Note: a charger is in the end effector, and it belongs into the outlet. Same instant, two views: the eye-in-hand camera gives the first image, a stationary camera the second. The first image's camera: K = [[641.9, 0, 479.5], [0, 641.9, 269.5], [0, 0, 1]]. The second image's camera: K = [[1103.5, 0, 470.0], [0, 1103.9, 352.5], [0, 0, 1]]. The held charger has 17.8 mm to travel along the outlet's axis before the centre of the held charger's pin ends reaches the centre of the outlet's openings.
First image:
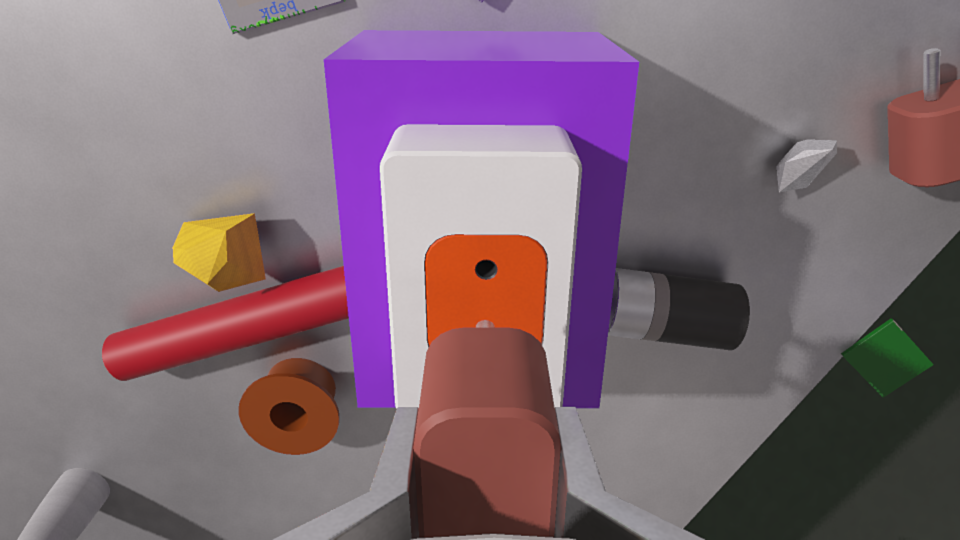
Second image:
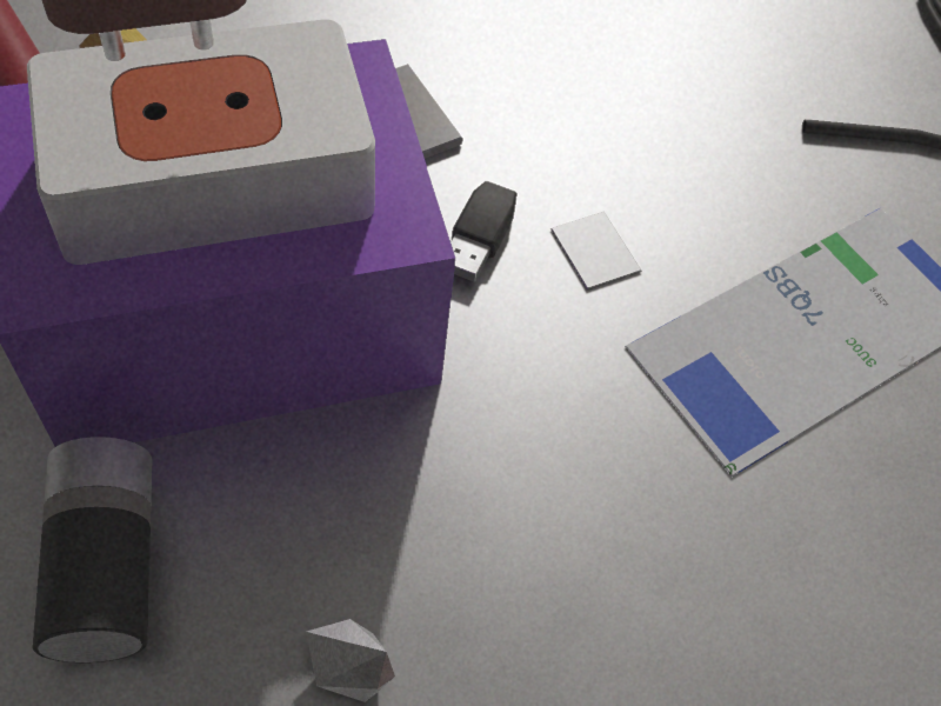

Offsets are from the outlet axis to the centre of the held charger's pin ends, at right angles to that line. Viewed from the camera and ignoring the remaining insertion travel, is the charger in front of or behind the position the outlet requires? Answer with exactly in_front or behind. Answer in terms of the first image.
behind
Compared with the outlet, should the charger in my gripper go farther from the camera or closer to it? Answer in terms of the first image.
It should go closer to the camera.
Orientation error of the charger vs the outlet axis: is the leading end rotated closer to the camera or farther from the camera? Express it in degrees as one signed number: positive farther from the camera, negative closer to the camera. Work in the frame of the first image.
0
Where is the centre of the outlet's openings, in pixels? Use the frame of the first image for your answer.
(485,303)
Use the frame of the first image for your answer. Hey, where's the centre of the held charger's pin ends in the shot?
(485,362)
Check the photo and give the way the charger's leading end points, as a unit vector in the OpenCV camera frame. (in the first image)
[0.00, -0.45, 0.89]
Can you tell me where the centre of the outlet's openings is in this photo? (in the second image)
(196,105)
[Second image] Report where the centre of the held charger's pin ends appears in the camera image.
(160,50)
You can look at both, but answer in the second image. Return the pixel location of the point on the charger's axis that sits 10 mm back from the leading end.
(152,14)
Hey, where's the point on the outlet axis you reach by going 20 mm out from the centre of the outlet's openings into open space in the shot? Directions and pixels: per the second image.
(184,40)
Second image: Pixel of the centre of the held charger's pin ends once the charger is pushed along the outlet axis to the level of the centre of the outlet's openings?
(172,108)
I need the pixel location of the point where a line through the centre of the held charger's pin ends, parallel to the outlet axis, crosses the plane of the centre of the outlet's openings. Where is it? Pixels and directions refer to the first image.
(484,321)
